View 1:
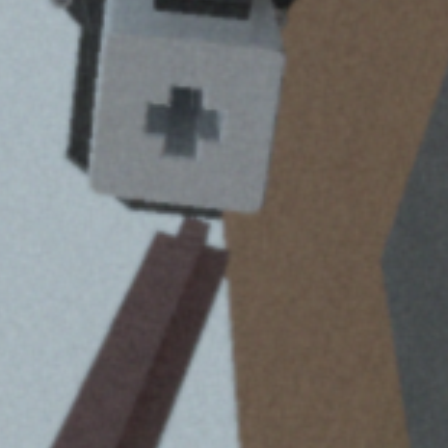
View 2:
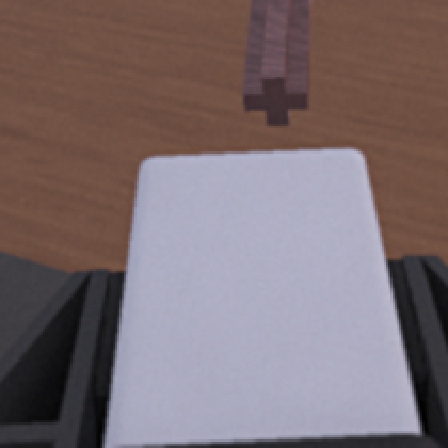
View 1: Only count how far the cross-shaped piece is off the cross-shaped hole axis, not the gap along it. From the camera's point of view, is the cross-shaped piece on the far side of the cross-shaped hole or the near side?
The far side

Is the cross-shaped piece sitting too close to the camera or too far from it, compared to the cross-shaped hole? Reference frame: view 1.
Too far

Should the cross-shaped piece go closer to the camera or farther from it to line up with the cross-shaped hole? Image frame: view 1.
Closer

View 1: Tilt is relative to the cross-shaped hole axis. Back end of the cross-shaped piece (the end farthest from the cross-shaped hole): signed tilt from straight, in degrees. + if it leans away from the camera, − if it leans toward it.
3°

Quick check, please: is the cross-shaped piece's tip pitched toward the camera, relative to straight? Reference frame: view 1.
Yes

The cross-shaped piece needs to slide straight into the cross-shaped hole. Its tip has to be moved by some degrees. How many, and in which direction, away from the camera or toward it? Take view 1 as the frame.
3 degrees, away from the camera.

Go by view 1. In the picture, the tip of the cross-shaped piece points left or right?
right

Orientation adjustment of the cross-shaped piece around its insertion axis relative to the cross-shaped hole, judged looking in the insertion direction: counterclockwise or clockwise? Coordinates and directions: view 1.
counterclockwise

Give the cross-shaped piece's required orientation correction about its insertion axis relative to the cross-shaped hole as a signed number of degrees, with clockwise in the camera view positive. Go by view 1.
-3°

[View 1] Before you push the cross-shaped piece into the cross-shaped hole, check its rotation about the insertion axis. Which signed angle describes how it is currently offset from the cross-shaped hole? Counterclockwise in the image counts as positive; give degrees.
-3°
